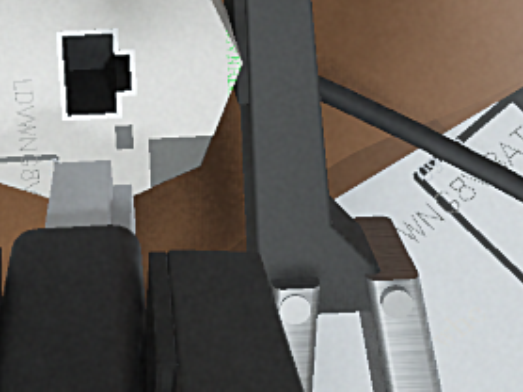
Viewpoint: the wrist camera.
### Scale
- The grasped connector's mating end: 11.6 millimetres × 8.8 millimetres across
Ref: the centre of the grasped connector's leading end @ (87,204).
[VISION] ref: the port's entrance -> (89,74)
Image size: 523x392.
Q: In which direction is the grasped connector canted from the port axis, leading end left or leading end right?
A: right
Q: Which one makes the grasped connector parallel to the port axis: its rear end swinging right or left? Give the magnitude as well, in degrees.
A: right, 2°
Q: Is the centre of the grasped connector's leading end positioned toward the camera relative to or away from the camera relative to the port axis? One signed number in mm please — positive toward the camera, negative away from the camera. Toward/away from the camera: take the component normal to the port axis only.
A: -3.3
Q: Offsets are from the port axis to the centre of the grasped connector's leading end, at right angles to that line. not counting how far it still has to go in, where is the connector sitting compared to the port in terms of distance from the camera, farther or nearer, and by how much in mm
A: farther, 3.3 mm
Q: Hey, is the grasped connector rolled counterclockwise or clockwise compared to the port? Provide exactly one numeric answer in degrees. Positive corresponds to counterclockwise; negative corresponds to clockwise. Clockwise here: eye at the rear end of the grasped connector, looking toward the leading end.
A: 1
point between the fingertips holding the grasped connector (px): (73,315)
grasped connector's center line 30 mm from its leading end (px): (70,383)
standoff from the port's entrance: 28.0 mm
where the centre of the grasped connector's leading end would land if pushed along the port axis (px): (88,96)
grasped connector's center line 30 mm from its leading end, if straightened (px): (84,381)
